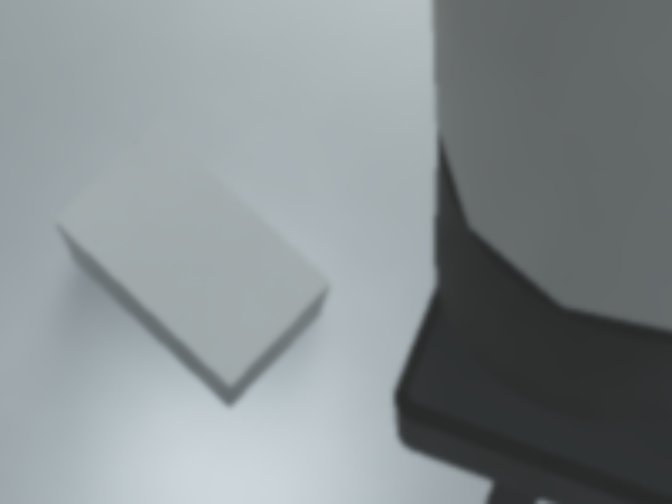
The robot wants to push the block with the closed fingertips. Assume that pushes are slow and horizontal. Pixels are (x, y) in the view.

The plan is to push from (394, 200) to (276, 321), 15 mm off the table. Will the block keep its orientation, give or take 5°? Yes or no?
No
